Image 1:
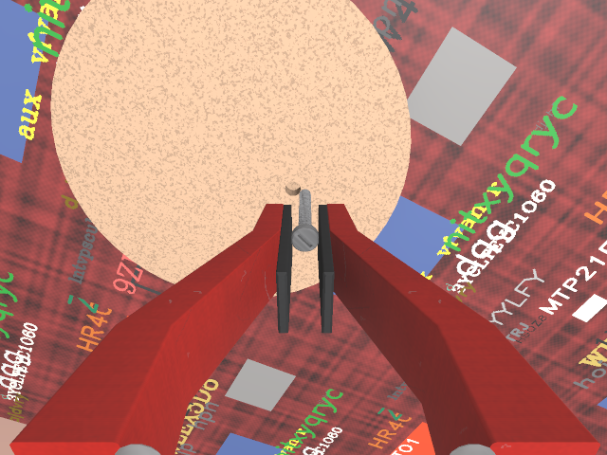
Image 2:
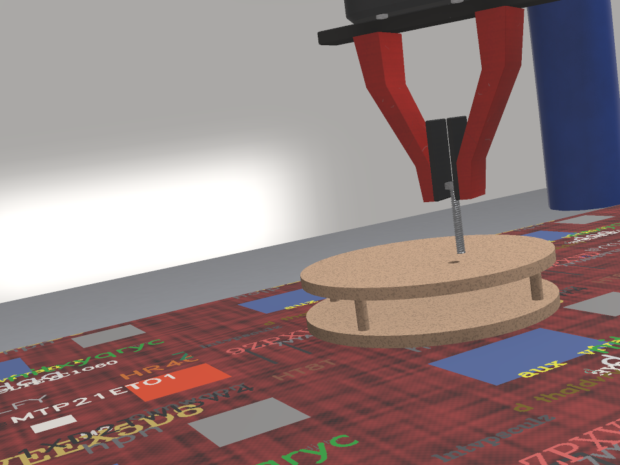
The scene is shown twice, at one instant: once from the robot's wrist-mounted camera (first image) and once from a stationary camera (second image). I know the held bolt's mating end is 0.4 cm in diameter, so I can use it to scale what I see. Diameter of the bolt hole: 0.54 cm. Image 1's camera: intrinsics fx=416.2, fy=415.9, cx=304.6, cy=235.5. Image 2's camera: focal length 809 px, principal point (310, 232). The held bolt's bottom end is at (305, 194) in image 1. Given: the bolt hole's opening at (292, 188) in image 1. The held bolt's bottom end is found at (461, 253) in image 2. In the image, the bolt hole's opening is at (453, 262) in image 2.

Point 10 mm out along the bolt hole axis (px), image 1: (292, 200)
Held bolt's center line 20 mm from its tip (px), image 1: (305, 221)
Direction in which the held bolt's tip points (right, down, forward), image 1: [0.00, -0.49, 0.87]
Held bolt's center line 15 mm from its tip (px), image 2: (457, 219)
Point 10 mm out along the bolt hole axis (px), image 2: (451, 240)
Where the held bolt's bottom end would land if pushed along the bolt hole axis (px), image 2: (462, 262)
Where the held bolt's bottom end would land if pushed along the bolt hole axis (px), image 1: (305, 189)

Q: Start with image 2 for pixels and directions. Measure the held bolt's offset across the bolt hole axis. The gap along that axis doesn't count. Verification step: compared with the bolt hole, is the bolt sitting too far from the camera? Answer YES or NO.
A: NO

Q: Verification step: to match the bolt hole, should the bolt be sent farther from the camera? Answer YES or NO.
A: YES

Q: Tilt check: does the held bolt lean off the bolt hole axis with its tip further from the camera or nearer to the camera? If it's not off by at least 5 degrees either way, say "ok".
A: ok

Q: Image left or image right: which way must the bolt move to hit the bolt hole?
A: Image left

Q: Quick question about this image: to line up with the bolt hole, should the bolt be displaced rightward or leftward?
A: It should be displaced leftward.

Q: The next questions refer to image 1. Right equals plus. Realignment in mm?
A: -4 mm

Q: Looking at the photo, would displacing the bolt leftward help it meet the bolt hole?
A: Yes
